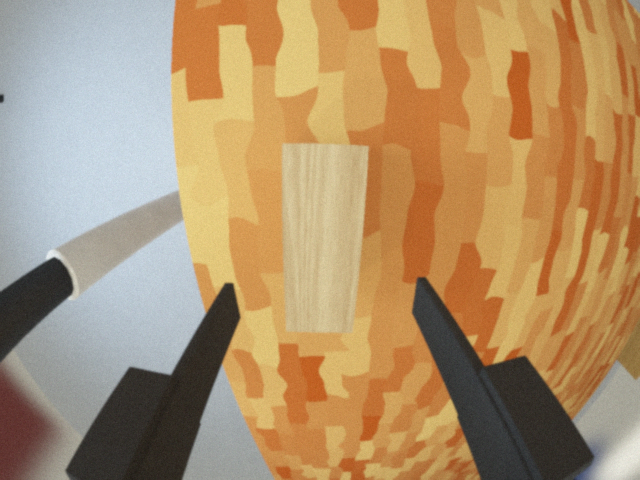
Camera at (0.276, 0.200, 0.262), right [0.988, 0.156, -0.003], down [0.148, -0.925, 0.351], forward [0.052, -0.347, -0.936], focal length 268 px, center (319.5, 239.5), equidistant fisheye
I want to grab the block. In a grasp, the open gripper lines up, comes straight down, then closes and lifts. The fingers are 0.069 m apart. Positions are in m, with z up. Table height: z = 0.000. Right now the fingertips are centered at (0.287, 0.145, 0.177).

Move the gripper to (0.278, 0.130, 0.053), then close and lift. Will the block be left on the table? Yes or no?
Yes

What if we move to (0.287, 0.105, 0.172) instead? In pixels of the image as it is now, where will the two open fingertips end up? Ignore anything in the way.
(241, 359) and (383, 357)

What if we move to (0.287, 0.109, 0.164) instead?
(244, 344) and (382, 342)

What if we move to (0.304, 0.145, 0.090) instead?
(297, 233) and (397, 230)

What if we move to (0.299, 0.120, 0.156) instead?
(271, 322) and (407, 316)

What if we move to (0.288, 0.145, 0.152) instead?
(254, 271) and (399, 267)

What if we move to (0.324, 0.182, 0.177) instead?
(349, 225) and (515, 223)

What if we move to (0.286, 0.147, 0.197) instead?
(220, 326) and (430, 320)

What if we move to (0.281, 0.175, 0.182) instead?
(221, 229) and (428, 223)
